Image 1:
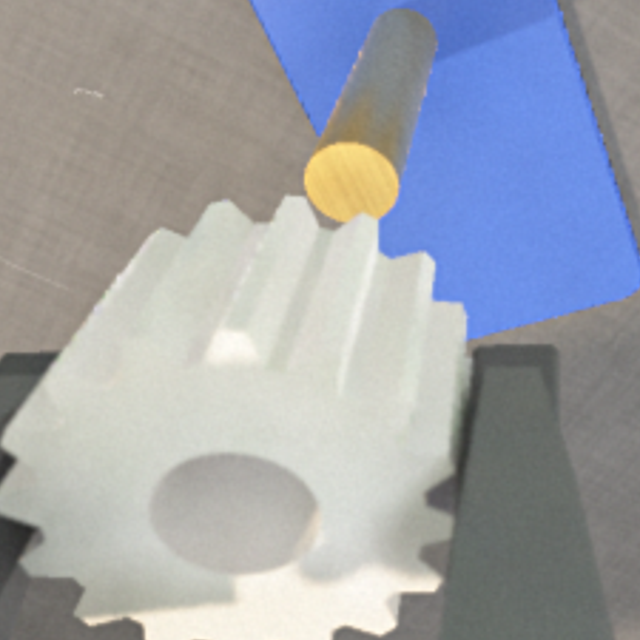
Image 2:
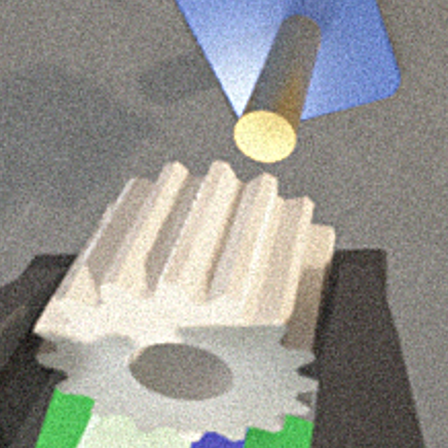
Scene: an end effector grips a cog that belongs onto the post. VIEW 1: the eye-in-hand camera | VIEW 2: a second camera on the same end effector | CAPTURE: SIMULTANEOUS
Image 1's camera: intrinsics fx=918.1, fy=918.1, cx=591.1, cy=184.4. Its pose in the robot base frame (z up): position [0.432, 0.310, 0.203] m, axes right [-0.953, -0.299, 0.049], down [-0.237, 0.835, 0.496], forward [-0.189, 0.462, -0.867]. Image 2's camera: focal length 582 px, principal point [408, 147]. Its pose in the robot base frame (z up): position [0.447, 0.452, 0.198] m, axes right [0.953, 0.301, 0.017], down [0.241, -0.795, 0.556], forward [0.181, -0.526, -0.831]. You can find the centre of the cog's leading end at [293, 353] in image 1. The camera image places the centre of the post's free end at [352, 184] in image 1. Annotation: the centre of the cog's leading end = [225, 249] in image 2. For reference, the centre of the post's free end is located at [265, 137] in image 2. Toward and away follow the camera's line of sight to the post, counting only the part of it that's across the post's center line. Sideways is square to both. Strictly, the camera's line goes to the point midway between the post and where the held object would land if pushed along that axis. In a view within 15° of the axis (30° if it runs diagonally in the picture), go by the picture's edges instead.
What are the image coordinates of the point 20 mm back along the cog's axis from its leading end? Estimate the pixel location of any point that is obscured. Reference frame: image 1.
[243, 495]

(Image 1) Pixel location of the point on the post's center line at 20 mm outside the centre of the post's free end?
[322, 268]

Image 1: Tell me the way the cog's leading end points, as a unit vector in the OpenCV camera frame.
[-0.08, -0.44, 0.89]

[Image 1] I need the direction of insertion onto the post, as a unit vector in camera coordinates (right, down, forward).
[-0.05, -0.50, 0.87]

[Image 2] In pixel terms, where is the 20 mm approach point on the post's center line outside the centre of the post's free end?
[245, 195]

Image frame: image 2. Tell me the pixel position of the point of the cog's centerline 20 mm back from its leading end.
[187, 357]

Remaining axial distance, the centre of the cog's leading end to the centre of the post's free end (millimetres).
34.8 mm

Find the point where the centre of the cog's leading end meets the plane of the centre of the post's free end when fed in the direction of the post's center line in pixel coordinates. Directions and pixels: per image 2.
[264, 134]

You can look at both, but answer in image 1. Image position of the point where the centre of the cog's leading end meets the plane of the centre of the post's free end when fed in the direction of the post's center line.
[352, 187]

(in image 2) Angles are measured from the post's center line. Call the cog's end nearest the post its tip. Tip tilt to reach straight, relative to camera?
3.8° away from the camera.

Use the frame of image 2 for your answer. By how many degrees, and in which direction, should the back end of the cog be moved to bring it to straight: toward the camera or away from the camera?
3.8°, toward the camera
